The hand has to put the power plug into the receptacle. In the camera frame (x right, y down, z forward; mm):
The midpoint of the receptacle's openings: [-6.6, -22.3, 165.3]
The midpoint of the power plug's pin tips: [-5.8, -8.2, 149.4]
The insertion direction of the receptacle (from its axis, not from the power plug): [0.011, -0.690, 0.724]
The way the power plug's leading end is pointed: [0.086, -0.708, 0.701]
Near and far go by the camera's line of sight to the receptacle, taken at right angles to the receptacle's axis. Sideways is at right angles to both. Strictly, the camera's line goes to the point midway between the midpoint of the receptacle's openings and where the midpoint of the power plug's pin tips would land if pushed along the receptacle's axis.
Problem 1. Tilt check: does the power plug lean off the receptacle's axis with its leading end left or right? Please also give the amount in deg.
4° right

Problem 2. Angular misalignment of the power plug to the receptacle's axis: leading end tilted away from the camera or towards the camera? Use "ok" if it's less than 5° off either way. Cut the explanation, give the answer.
ok

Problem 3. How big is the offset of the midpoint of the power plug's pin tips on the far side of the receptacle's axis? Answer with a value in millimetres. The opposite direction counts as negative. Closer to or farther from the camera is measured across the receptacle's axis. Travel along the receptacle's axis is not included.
-1

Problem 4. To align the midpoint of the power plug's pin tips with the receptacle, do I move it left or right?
Left
